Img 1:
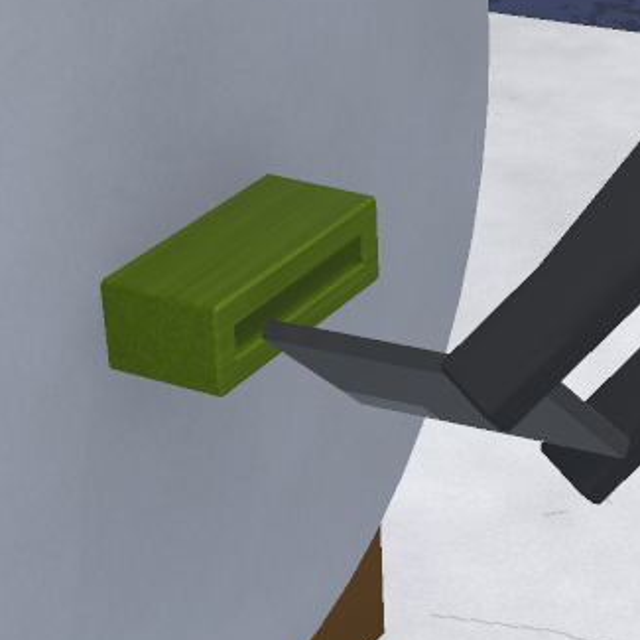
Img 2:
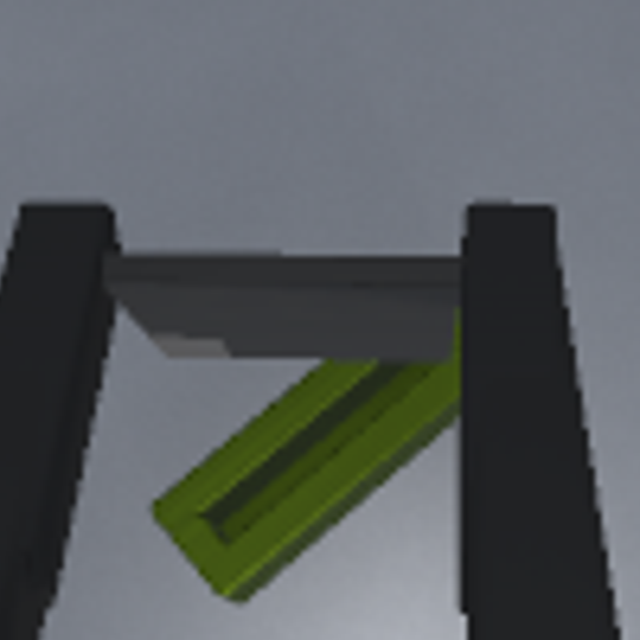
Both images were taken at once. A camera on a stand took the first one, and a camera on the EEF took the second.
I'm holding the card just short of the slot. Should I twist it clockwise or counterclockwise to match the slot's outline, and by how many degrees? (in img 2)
Counterclockwise, 42 degrees.
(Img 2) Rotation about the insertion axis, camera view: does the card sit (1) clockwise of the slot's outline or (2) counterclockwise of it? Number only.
1
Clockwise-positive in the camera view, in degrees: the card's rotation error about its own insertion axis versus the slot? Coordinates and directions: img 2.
42°
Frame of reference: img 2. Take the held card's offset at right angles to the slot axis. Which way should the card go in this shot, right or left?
It should go right.
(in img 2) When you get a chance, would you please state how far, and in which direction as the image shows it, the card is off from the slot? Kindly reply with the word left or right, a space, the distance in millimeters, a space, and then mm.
left 1.7 mm
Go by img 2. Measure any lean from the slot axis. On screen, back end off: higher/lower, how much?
Lower, 2°
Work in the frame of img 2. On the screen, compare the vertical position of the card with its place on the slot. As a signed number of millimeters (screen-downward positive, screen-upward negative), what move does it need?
+6.6 mm
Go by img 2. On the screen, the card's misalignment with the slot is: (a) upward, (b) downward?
(a) upward
